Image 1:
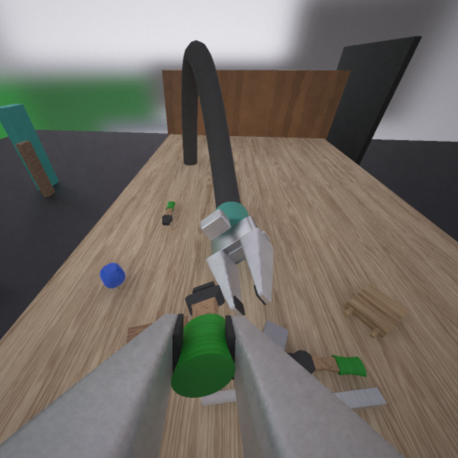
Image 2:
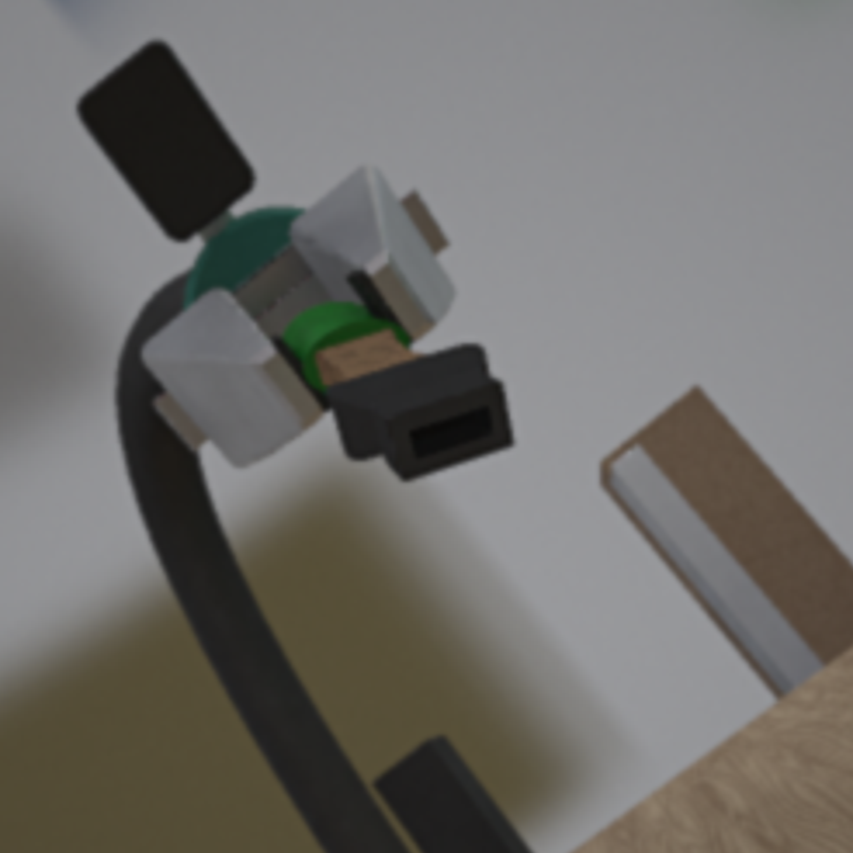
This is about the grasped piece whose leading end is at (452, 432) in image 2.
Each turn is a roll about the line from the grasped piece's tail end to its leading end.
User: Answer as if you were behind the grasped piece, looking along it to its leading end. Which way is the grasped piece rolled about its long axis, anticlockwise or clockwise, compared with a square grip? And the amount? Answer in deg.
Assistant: Anticlockwise, 21°
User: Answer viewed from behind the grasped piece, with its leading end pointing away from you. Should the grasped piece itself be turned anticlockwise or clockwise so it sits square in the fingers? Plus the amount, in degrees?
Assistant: Clockwise, 21°
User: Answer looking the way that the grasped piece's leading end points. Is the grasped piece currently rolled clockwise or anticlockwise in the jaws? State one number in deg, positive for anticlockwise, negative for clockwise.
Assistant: 21
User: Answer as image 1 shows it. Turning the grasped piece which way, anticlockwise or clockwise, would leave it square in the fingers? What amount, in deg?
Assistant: Clockwise, 21°
